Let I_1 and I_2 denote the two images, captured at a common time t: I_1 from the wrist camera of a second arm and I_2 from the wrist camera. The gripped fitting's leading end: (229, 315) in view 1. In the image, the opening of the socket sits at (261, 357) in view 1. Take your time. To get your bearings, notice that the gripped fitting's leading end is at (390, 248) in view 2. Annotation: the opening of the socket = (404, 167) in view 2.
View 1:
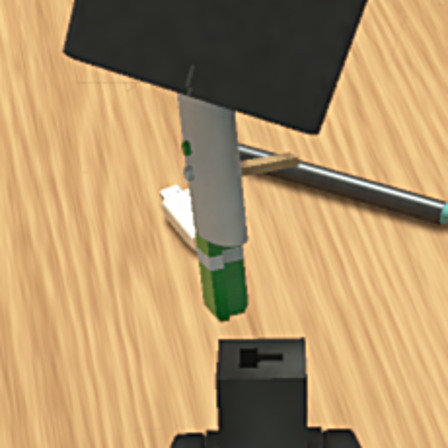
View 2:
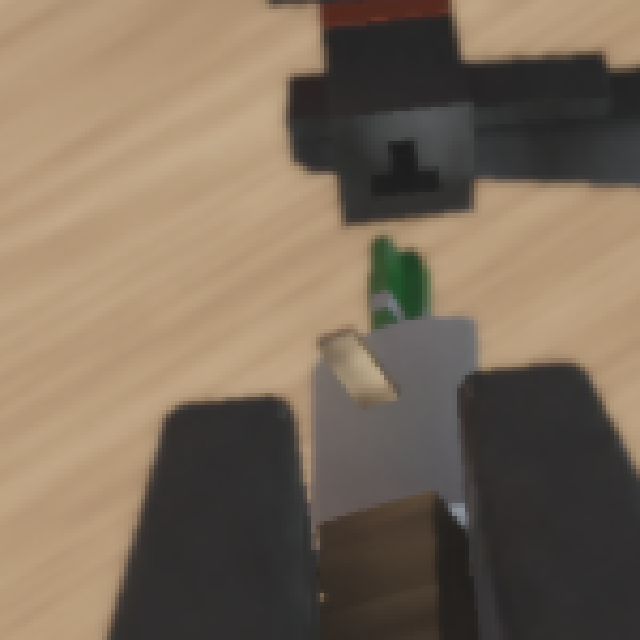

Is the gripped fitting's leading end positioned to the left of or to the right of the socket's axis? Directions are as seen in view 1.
Left

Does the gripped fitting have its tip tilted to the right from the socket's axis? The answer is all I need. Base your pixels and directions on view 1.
Yes

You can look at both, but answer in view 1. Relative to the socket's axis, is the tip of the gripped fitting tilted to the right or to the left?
Right

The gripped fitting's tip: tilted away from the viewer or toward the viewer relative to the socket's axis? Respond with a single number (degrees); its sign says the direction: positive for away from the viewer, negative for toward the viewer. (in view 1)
-4

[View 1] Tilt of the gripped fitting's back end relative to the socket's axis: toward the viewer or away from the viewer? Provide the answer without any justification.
Away

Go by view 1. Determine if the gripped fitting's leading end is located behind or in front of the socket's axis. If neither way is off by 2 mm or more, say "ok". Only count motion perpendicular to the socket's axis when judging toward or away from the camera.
ok

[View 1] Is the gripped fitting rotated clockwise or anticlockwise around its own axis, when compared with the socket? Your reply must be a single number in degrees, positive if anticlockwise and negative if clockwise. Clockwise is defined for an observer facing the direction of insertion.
+21

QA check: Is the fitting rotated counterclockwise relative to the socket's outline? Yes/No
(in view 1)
Yes
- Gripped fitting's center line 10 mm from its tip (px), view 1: (217, 211)
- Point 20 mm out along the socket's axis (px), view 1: (255, 149)
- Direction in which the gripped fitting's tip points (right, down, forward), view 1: [0.10, 0.89, 0.45]
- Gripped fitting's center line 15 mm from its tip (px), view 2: (396, 440)
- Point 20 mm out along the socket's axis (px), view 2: (436, 402)
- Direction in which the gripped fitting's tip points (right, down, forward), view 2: [-0.01, -0.80, 0.61]
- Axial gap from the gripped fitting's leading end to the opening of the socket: 3.9 mm
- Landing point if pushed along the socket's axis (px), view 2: (385, 206)
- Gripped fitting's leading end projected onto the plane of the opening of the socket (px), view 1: (231, 352)

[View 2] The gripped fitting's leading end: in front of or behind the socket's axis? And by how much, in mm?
2.9 mm behind

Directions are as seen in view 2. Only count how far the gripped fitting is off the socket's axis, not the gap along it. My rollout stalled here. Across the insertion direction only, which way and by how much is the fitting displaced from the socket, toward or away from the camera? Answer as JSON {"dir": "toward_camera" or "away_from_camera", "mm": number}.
{"dir": "away_from_camera", "mm": 2.9}
